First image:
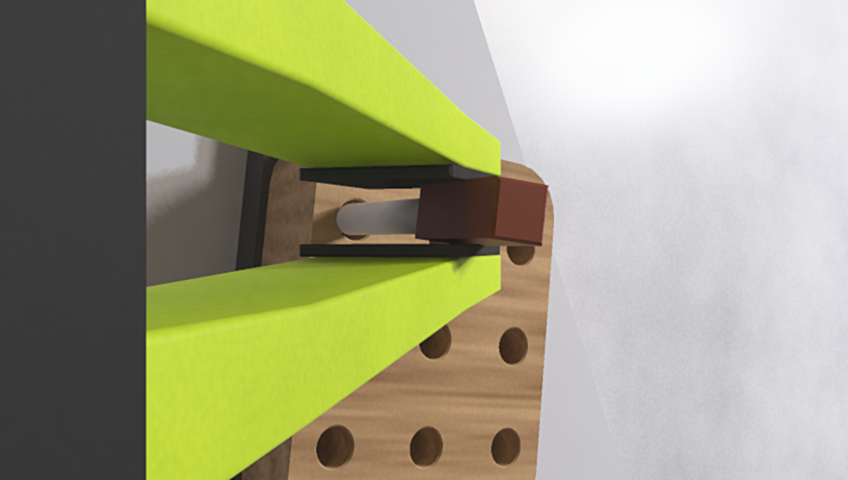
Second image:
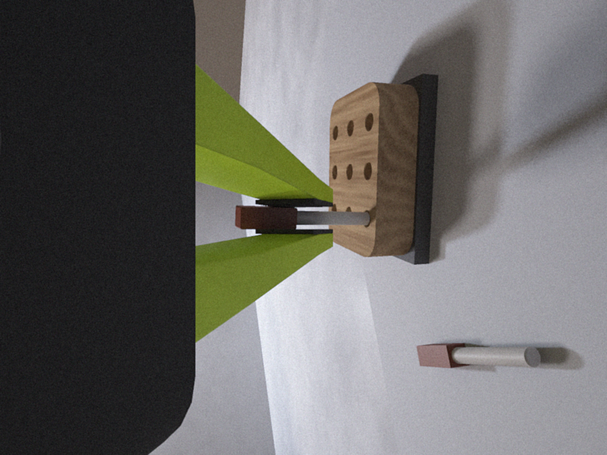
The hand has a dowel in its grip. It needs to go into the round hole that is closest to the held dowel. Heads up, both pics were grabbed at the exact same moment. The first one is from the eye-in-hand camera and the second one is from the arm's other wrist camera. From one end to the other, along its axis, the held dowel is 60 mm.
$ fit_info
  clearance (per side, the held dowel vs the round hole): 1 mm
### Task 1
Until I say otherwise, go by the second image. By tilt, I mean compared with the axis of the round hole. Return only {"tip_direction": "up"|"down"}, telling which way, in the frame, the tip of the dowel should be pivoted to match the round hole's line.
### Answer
{"tip_direction": "up"}
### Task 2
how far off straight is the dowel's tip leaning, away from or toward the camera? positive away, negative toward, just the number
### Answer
+10°
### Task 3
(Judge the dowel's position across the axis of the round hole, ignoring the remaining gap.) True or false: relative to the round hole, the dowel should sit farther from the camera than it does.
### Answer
True
